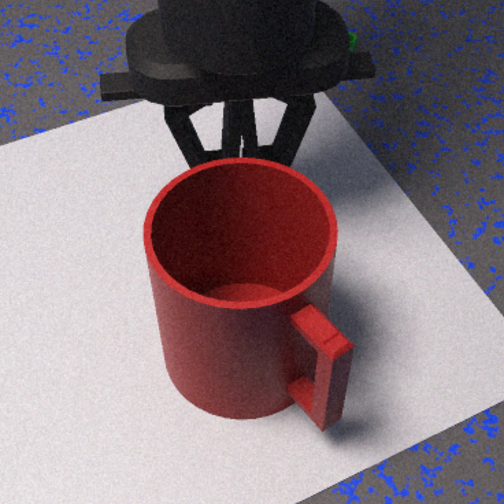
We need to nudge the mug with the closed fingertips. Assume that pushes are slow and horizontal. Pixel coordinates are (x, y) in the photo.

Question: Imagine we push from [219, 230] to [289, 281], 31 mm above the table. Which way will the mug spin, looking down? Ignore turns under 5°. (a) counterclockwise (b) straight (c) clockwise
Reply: c
